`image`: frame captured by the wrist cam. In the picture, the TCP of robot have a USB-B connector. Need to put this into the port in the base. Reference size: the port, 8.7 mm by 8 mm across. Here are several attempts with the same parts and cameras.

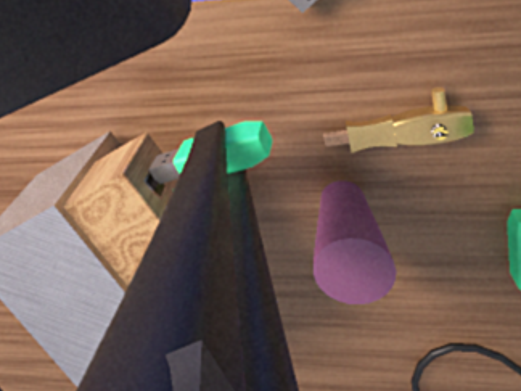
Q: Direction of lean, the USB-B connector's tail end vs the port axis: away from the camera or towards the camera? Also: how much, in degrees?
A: 4 degrees towards
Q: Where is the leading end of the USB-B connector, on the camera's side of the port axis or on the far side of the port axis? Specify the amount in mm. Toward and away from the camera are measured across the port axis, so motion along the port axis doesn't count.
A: 1 mm to the far side
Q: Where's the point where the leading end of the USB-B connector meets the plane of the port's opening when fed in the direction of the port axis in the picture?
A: (153, 173)
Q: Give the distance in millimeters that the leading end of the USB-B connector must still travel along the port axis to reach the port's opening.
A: 2 mm

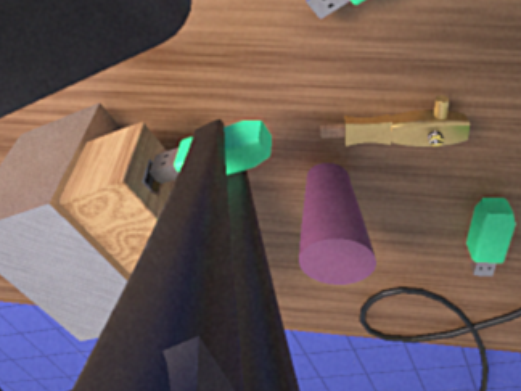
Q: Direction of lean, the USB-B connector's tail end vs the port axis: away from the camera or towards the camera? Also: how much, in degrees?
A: 3 degrees towards
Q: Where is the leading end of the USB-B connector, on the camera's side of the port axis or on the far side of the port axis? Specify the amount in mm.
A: 3 mm to the far side
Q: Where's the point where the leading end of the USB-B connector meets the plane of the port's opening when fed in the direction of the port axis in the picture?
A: (156, 171)
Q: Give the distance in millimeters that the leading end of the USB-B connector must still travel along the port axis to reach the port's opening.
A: 0 mm

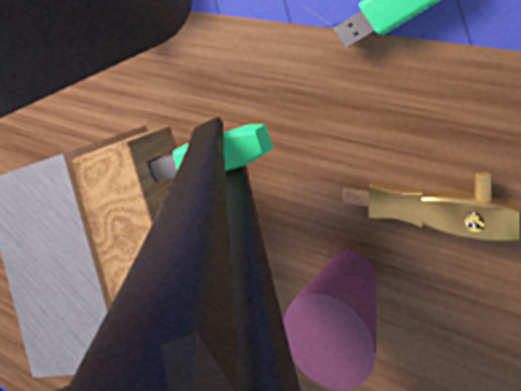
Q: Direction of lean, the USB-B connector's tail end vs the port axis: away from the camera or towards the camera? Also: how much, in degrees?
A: 0 degrees
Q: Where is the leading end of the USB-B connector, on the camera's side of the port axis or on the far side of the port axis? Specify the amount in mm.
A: 0 mm
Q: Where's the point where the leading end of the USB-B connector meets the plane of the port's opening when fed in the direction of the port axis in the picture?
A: (158, 169)
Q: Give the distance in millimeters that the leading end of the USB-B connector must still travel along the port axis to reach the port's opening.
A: 0 mm

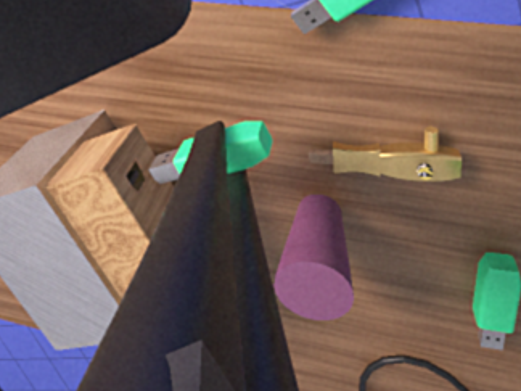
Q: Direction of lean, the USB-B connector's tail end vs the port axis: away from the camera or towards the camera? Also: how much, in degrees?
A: 0 degrees
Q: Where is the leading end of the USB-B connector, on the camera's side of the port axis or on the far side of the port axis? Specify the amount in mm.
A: 0 mm
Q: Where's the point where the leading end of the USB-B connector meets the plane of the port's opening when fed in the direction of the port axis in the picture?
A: (136, 177)
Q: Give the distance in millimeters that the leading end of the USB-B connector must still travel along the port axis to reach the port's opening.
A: 10 mm
